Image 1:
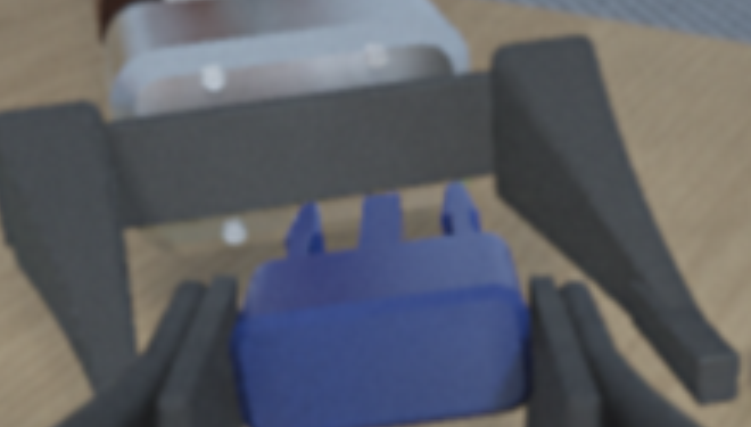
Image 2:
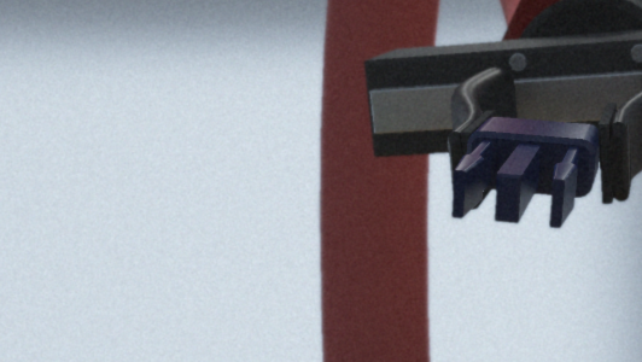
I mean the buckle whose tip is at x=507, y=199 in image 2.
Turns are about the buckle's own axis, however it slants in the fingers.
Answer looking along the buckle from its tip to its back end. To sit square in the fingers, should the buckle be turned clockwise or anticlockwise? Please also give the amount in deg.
Anticlockwise, 8°
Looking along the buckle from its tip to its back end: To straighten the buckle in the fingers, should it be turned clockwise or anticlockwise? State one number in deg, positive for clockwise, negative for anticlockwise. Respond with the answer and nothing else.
-8
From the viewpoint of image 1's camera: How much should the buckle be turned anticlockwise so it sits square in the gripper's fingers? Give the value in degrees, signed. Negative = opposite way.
-8
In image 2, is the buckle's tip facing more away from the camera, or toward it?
Toward
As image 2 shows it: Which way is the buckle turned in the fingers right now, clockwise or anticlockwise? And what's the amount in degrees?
Clockwise, 8°
